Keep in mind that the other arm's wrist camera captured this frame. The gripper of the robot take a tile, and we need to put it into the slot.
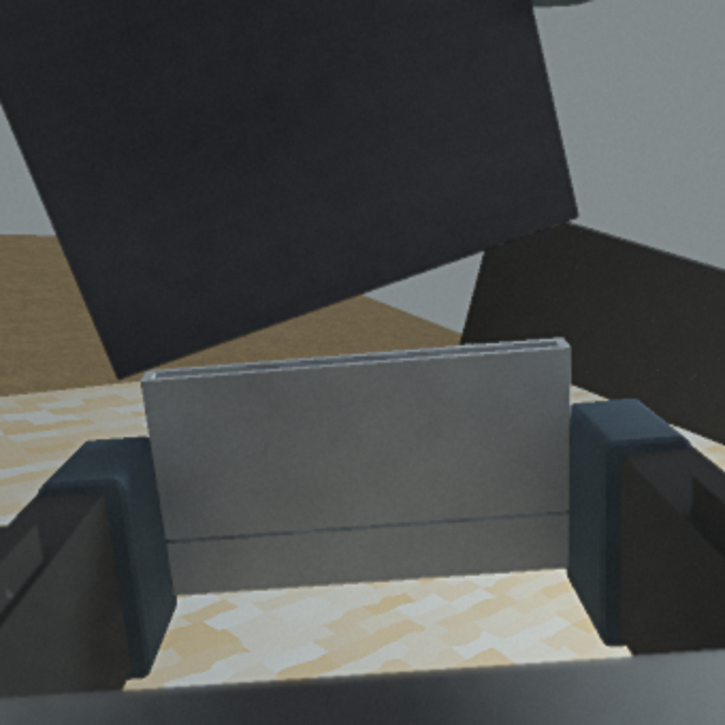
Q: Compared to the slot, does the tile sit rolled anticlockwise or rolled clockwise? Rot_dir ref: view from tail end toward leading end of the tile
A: Anticlockwise

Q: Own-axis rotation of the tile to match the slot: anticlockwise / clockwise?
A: Clockwise

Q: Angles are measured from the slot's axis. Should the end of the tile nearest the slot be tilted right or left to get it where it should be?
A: left

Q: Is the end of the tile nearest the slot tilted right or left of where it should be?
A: right

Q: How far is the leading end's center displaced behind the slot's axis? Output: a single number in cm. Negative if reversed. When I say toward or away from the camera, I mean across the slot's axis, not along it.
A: -2.2

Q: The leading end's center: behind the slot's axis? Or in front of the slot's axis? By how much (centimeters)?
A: 2.2 cm in front

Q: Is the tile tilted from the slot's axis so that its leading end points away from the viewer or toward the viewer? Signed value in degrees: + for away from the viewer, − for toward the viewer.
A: 1
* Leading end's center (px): (345,298)
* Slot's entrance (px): (353,359)
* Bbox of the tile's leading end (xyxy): [118, 215, 579, 381]
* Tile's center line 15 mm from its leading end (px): (300,157)
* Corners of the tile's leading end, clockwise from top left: (120,376), (572,215), (579,218), (118,381)
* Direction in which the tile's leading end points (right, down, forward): [0.31, 0.86, 0.41]
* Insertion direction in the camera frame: [0.08, 0.91, 0.40]
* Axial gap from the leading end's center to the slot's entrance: 1.2 cm
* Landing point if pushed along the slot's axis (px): (354,407)
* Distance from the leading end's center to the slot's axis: 2.2 cm
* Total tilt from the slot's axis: 13°
